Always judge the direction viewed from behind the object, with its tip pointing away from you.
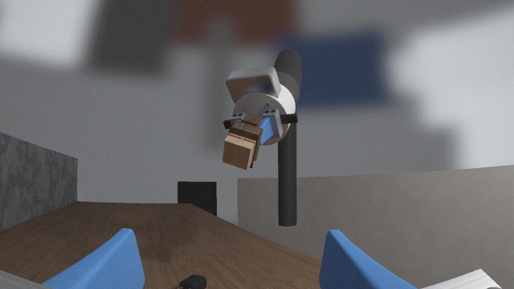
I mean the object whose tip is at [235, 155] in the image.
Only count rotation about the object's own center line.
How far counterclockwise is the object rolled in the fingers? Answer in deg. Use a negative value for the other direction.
24
